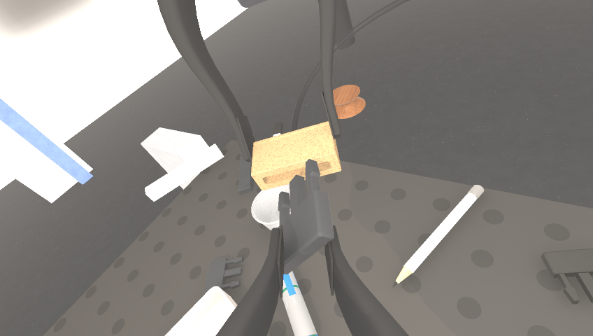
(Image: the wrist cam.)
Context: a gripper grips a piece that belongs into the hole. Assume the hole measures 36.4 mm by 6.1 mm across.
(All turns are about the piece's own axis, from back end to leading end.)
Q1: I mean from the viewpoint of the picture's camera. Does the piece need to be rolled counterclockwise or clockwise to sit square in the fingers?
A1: counterclockwise

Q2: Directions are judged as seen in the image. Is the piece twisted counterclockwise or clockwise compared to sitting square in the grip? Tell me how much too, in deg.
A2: clockwise, 32°

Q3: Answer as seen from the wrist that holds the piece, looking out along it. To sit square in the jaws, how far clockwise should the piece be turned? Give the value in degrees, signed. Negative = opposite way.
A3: -32
